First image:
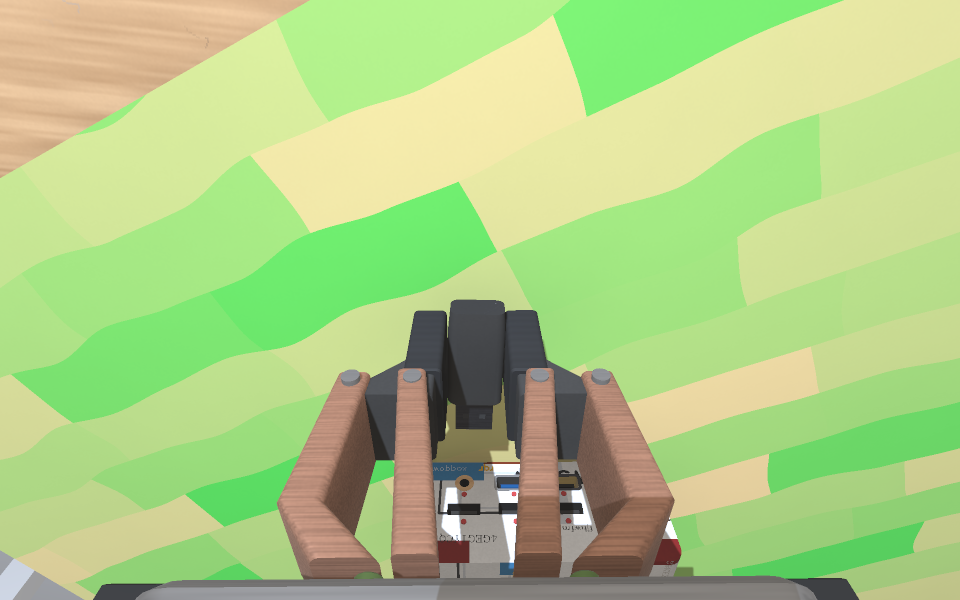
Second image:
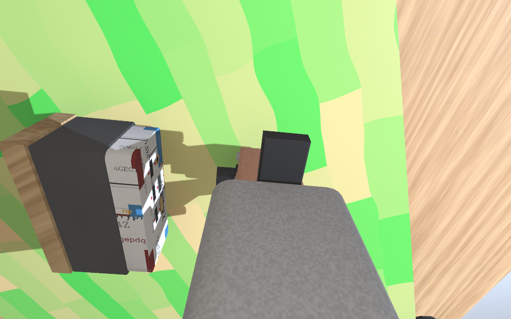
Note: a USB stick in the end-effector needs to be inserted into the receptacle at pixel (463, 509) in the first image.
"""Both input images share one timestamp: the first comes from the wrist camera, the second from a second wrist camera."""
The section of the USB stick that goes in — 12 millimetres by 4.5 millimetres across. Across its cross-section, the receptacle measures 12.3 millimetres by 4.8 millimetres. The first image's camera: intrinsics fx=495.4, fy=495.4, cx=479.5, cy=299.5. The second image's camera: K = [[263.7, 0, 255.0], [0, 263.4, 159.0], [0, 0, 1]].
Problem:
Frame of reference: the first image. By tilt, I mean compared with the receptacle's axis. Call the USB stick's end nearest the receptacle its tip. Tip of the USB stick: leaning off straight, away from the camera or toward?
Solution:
Toward
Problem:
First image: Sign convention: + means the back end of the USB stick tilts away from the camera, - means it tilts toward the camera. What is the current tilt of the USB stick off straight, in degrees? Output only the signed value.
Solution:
+5
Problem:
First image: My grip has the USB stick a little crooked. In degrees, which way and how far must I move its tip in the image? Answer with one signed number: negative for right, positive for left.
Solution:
-2°
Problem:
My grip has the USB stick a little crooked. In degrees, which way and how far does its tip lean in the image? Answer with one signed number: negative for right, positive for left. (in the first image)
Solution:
2°
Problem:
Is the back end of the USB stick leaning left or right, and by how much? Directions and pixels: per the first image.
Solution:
Right, 2°
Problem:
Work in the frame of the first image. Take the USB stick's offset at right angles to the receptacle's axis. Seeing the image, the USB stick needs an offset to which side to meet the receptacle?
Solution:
The left
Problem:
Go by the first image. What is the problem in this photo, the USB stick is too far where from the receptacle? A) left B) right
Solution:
B
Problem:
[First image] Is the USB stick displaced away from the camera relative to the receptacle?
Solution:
Yes
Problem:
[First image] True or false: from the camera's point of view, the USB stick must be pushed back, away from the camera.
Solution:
False
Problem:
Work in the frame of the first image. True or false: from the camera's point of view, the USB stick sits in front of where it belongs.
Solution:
False
